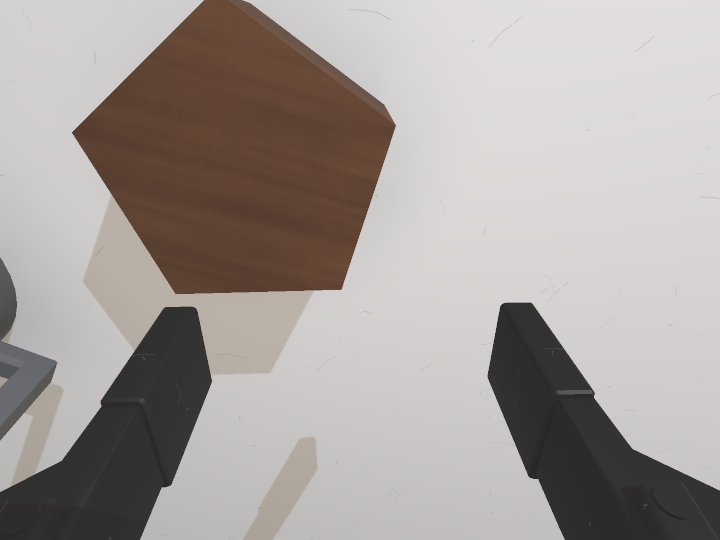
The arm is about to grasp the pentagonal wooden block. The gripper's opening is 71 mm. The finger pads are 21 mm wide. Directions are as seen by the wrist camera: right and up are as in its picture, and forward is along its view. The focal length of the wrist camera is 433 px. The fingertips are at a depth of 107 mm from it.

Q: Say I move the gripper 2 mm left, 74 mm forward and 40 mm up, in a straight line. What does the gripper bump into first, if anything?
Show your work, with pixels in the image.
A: Path of the gripper's tip: [350, 344] to [349, 219]
Height above the table: 74 mm to -10 mm
After 34 mm, a finger hits the pentagonal wooden block at [208, 246].
Answer: The pentagonal wooden block
